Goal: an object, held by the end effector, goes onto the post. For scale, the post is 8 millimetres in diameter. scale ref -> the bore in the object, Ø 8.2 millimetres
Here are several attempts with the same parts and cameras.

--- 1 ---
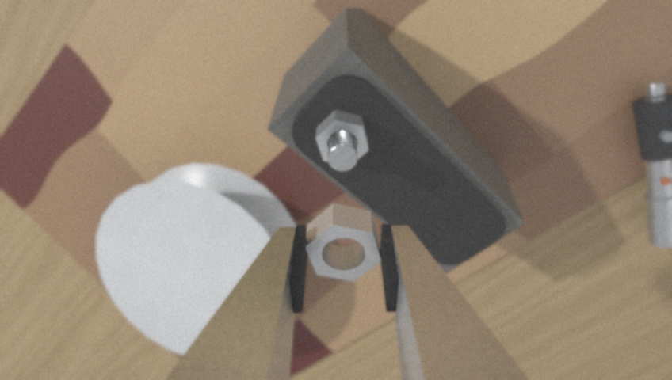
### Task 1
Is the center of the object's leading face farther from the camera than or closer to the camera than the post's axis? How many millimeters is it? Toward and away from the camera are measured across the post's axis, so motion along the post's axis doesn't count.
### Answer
0.0 mm

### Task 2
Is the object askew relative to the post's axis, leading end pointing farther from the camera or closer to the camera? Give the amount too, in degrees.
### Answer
0 deg
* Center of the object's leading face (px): (343, 231)
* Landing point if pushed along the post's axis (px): (342, 158)

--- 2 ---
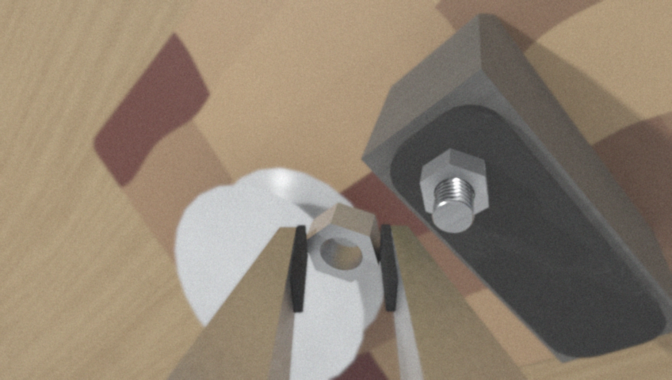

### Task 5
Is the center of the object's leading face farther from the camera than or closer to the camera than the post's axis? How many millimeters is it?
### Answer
Farther, 6.2 mm

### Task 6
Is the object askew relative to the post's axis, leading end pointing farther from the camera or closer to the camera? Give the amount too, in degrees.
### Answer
0 deg
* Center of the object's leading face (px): (348, 231)
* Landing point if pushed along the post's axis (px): (352, 220)

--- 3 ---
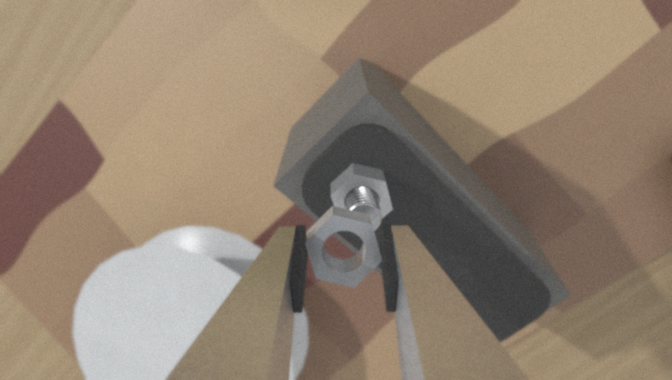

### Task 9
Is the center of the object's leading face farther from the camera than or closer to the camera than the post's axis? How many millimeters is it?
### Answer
Farther, 0.4 mm

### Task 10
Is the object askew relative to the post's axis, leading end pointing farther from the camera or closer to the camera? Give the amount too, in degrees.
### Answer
Farther, 14 deg
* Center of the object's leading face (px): (342, 239)
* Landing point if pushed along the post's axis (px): (342, 222)

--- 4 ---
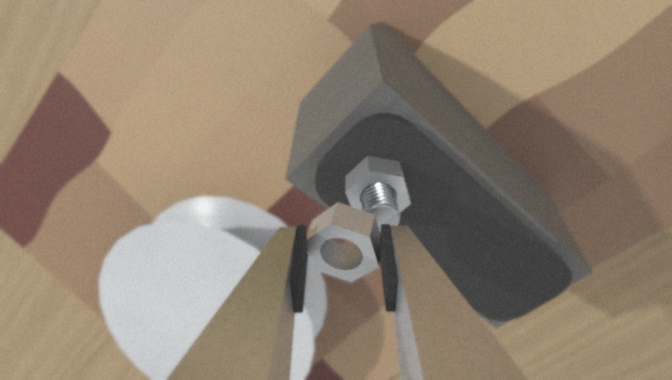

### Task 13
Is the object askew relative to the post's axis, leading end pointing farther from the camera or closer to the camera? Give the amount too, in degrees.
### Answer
0 deg
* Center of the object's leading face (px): (348, 230)
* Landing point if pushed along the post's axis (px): (347, 221)

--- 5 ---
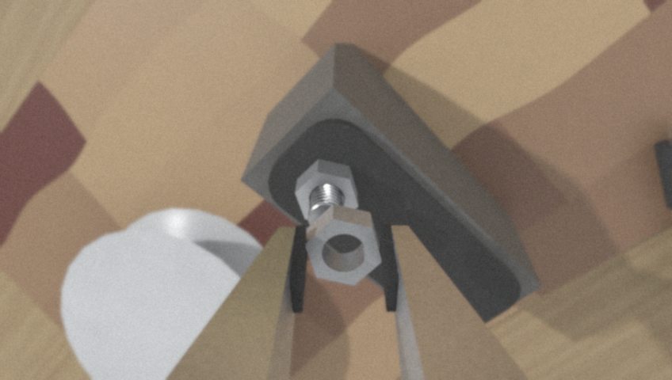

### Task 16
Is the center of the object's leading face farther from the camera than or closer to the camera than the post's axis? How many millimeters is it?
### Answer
0.0 mm

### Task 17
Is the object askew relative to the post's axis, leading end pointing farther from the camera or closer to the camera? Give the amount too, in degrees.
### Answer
Farther, 7 deg
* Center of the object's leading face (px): (343, 235)
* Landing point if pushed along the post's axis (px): (343, 219)

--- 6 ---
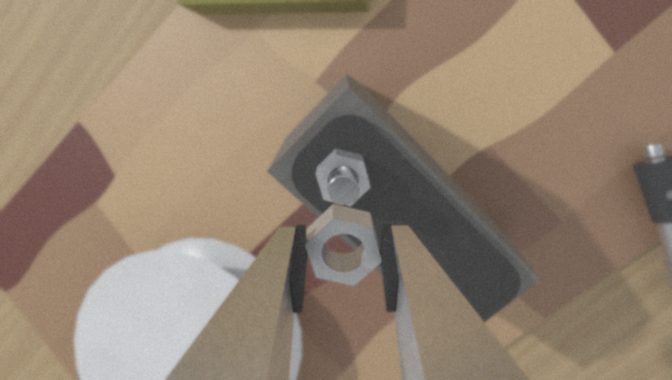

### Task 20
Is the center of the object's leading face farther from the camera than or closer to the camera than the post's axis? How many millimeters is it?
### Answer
Farther, 2.1 mm

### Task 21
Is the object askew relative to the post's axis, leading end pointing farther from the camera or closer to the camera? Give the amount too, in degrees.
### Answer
Closer, 3 deg
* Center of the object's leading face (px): (343, 235)
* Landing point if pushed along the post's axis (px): (342, 199)
